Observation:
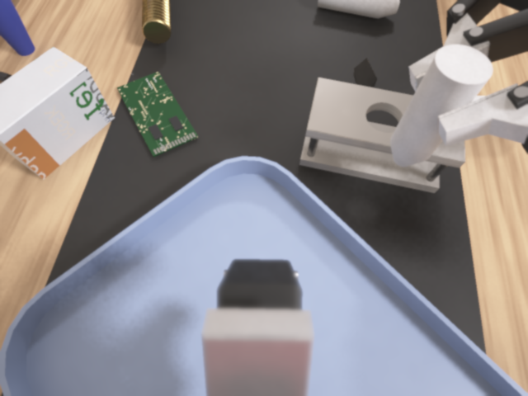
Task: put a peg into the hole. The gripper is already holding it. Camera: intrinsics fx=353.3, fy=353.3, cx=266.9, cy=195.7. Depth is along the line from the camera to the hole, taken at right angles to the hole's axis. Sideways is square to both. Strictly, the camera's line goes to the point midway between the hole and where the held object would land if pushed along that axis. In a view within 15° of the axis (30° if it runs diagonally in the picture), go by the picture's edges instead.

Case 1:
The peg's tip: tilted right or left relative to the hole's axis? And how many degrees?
right, 1.2 degrees
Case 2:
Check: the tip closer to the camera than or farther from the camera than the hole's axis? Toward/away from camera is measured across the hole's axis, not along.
closer
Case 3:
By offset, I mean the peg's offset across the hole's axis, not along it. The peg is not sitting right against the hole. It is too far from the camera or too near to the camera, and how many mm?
Too near to the camera, by 20 mm.
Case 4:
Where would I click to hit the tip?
(402, 159)
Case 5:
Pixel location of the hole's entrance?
(384, 117)
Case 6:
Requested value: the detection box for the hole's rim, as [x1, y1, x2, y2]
[365, 102, 403, 132]
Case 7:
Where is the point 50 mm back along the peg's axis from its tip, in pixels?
(448, 87)
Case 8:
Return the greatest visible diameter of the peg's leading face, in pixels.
18 px
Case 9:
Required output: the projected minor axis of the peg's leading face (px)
14 px
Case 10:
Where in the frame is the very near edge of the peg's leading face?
(398, 165)
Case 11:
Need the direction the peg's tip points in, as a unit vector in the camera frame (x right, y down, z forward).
[-0.03, 0.47, 0.88]
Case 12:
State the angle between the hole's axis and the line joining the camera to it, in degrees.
43.2 degrees
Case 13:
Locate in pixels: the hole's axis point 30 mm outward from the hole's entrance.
(405, 76)
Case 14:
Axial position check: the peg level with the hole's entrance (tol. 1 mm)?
yes
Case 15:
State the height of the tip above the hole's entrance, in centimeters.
0.0 cm
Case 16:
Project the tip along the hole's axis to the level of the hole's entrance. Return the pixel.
(402, 159)
